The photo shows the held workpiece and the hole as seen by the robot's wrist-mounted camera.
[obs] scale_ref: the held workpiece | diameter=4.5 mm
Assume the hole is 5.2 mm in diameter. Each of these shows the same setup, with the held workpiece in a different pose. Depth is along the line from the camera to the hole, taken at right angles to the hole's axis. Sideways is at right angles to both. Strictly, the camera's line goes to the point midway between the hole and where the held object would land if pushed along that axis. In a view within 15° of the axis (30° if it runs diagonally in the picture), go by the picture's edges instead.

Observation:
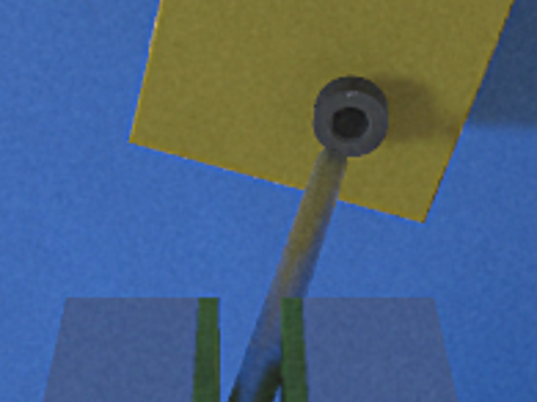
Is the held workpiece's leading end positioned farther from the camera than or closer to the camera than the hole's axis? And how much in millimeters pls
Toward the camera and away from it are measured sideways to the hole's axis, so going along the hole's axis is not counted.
farther, 3.0 mm
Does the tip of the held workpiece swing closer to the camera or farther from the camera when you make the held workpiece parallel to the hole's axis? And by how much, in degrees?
closer, 1 degree
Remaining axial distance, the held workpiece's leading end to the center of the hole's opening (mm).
5.3 mm

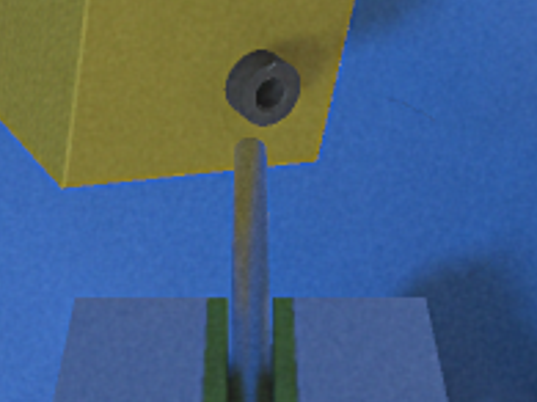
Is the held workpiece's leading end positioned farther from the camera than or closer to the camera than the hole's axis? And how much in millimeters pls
closer, 7.9 mm
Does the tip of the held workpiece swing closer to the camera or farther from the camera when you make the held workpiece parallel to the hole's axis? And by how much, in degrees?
closer, 24 degrees
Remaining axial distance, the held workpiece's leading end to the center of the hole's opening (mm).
12.1 mm

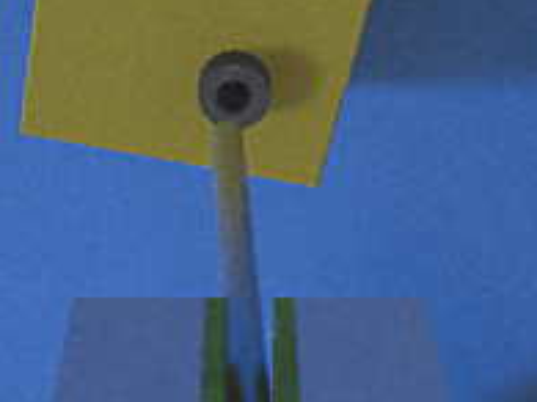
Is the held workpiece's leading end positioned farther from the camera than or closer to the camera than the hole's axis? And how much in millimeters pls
farther, 0.7 mm
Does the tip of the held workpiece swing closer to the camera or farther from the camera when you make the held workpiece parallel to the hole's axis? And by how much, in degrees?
farther, 2 degrees
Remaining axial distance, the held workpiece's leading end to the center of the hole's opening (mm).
9.3 mm

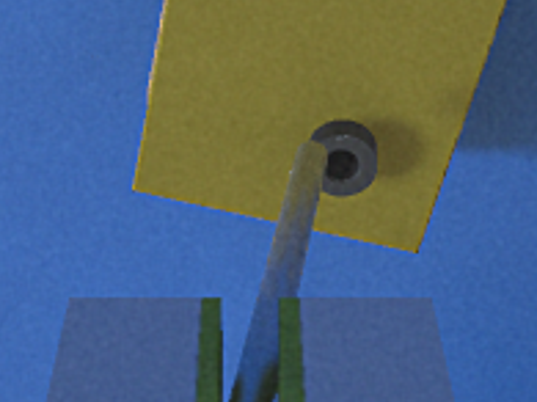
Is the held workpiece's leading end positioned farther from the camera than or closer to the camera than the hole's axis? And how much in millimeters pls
closer, 7.2 mm
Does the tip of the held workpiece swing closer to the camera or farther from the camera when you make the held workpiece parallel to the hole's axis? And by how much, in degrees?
0 degrees
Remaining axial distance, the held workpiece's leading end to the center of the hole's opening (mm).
9.1 mm
